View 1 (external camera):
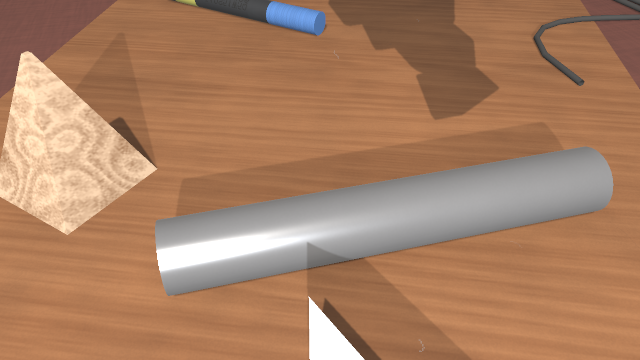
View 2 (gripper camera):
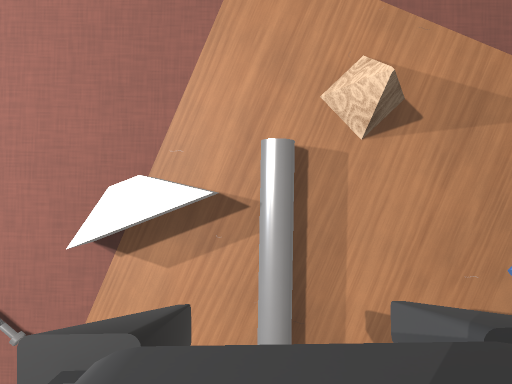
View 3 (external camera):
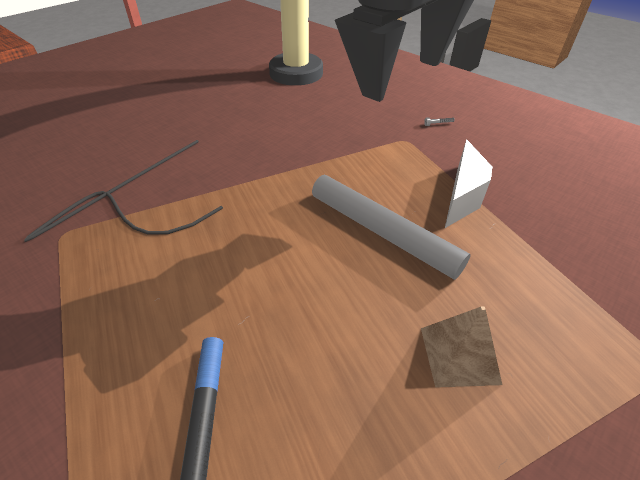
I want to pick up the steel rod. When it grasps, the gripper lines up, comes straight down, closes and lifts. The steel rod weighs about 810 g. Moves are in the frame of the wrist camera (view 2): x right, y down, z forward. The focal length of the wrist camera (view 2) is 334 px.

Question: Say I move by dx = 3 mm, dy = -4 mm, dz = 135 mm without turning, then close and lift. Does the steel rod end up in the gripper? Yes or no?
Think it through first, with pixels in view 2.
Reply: Open fingertips: (228, 251) and (325, 249)
Their height above the table: 25 mm
Way in: clear.
The fingers overlap it by 3 mm from their tips.
They meet a corner or a slope.
That's too steep for friction to hold.
Answer: No

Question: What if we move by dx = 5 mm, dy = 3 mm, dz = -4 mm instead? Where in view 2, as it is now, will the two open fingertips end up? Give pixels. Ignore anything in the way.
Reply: (202, 335) and (408, 332)

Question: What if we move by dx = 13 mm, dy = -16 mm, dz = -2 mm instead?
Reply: (225, 283) and (428, 279)
